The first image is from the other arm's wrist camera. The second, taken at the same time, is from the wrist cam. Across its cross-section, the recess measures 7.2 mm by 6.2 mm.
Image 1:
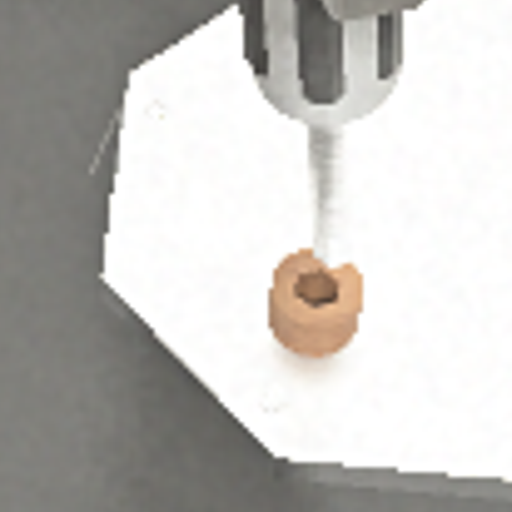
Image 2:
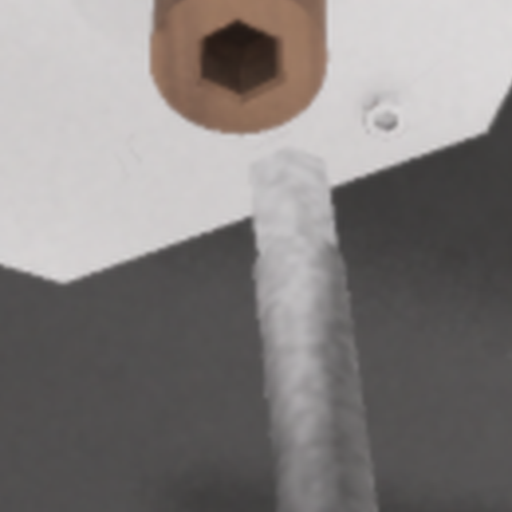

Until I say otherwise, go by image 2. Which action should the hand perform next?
Tilt the grasped driver's back end 5° left and 7° towards the camera, pivoting on its tip. Shift the grasped driver 4.0 mm left. Then slide it straight in.
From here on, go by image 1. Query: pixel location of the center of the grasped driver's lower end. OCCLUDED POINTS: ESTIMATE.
[334, 249]
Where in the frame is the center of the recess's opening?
[317, 286]
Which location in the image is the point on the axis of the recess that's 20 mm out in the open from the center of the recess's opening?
[327, 211]
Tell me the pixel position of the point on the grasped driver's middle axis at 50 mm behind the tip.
[326, 67]
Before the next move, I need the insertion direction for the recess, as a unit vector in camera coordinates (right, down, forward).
[0.02, 0.62, 0.79]
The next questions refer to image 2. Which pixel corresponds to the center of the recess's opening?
[238, 61]
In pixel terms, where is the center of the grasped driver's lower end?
[288, 174]
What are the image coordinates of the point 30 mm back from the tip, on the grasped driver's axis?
[324, 479]
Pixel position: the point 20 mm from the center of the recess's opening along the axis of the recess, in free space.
[233, 207]
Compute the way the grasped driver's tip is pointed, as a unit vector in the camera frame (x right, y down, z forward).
[-0.14, -0.67, 0.73]
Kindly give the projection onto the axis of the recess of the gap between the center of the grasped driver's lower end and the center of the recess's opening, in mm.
15.8 mm
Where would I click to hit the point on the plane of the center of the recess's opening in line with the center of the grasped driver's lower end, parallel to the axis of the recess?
[288, 61]
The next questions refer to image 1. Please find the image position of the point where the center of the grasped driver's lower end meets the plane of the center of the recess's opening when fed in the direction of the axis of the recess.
[326, 307]
